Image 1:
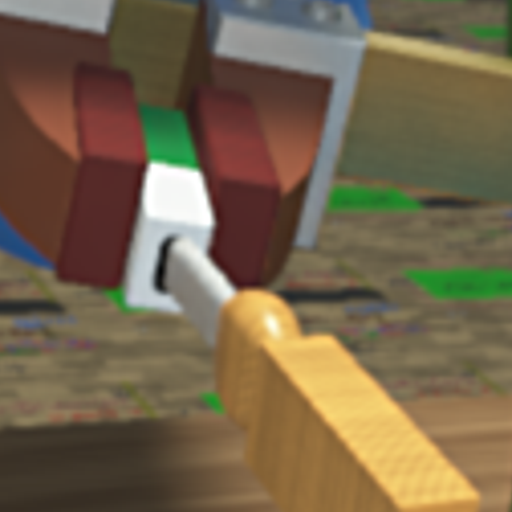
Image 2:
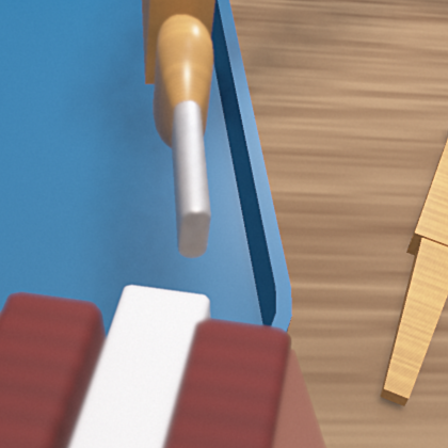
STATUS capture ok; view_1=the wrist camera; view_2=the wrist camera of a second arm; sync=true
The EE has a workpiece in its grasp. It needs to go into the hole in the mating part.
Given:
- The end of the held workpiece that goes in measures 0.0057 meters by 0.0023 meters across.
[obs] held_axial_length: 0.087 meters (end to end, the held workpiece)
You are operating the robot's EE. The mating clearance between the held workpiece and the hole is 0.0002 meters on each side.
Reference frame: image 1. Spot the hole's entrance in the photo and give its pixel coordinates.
(169, 264)

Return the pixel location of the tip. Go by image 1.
(178, 265)

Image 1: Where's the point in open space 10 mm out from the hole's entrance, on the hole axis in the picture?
(178, 305)

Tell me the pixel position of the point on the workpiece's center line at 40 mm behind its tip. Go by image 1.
(353, 477)

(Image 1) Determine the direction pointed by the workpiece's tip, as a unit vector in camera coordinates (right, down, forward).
[-0.53, -0.36, 0.76]

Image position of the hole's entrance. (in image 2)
(171, 327)

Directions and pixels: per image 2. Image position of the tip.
(194, 234)

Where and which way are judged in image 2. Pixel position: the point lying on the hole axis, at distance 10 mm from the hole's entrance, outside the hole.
(199, 230)

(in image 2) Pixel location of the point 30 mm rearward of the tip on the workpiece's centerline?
(177, 20)

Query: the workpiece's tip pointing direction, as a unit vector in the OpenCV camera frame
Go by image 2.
[0.13, 0.69, -0.72]

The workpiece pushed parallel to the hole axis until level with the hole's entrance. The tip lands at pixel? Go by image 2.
(173, 306)

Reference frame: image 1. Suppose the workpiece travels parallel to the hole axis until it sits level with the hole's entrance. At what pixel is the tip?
(172, 238)

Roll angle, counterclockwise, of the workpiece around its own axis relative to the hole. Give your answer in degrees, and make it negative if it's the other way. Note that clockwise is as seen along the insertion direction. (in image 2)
7

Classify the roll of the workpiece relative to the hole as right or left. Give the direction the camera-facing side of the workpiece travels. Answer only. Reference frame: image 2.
right

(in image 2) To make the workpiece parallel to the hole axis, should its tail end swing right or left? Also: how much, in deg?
right, 15°

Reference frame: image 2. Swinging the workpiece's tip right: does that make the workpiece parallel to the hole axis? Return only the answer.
no

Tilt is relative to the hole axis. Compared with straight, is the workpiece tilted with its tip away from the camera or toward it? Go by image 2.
It's tilted with its tip toward the camera.

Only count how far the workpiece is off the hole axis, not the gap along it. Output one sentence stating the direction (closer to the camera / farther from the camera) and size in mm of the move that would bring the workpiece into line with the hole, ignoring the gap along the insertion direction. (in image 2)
Move it 2.7 mm farther from the camera.

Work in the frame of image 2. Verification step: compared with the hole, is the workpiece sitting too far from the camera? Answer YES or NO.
NO

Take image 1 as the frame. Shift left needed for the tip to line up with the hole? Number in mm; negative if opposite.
0.8

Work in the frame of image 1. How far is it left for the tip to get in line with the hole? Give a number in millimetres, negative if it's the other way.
0.8
